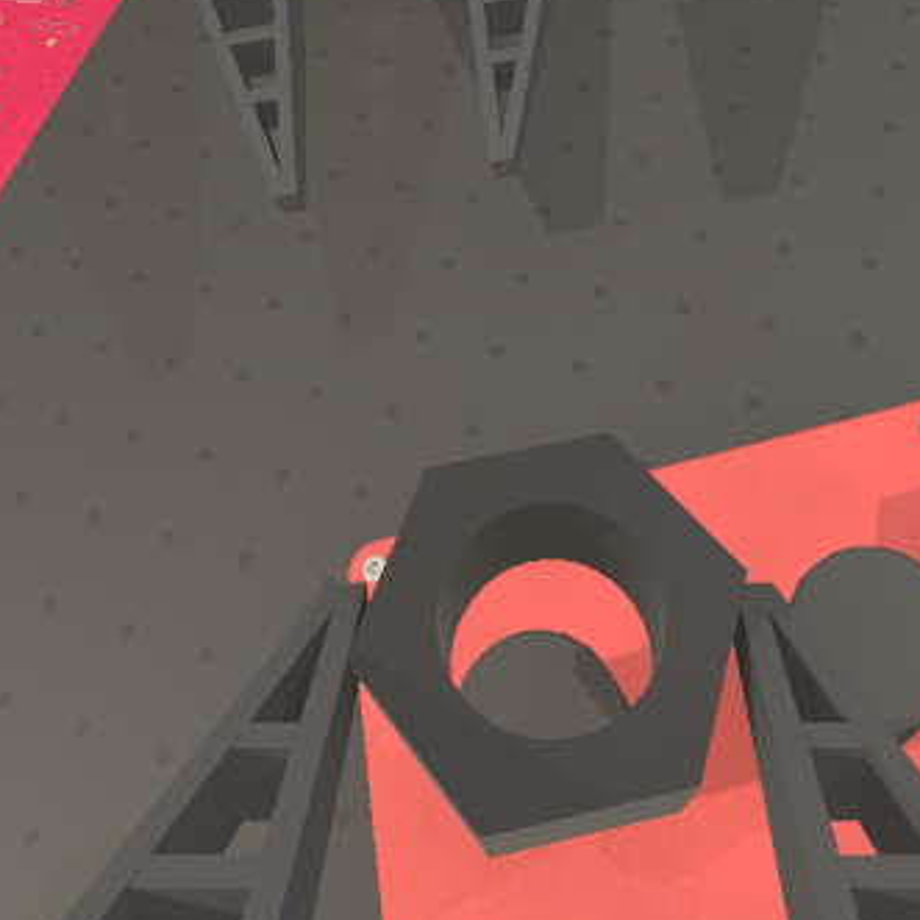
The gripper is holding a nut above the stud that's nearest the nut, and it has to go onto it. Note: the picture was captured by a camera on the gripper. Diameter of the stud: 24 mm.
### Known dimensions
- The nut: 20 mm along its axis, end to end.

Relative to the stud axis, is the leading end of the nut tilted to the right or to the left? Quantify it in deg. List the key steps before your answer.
Leading end at (551, 659)
20 mm back along its center line: (551, 614)
If it were straight, that would be at (524, 627)
The difference has a component of 26.7 px to the right
At about 9.13 px/mm, that's 26.7 / 9.13 = 2.9 mm
Its back end leans asin(2.9 / 20) = 8° that way, so its leading end points to the left
=> Left, 8 degrees

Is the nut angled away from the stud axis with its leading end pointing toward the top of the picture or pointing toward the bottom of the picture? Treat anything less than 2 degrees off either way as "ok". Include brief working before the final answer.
Leading end at (551, 659)
20 mm back along its center line: (551, 614)
If it were straight, that would be at (524, 627)
The difference has a component of 12.4 px toward the top of the picture
At about 9.71 px/mm, that's 12.4 / 9.71 = 1.3 mm
Its back end leans asin(1.3 / 20) = 4° that way, so its leading end points toward the bottom of the picture
=> Down

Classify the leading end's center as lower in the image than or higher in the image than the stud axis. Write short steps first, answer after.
Leading end at (551, 659), stud at (535, 719)
Gap along the axis ≈ 14.5 mm
Pushed straight on, it lands at (567, 679)
Its miss has a component of 40.0 px toward the top of the picture
Scale that way ≈ 8.12 px/mm
Offset = 40.0 / 8.12 = 4.9 mm
=> Higher
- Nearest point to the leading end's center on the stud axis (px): (516, 704)
